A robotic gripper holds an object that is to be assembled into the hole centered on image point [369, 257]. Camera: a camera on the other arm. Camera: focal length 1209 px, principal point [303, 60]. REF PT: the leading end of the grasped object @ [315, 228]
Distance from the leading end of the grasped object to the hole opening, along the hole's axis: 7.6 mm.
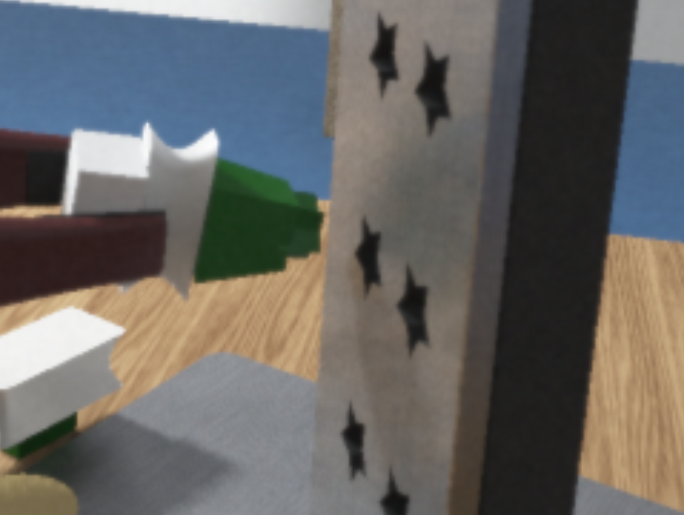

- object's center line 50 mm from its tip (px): [96, 206]
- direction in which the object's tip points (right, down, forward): [0.95, 0.13, 0.27]
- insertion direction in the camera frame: [0.96, -0.01, 0.28]
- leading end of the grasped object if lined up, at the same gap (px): [335, 258]
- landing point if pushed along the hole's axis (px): [346, 226]
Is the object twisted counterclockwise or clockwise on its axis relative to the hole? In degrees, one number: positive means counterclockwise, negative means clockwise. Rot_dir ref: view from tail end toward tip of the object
-6
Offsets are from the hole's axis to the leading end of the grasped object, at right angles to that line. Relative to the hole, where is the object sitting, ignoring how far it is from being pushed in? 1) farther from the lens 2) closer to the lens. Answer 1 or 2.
1
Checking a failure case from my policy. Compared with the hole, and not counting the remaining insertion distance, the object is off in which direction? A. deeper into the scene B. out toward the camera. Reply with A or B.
A
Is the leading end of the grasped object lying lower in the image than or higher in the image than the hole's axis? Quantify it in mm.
higher, 7 mm
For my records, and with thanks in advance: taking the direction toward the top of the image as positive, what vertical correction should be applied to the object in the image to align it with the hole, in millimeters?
-7 mm
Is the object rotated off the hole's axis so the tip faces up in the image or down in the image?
down
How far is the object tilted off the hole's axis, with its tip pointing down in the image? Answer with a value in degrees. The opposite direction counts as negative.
8
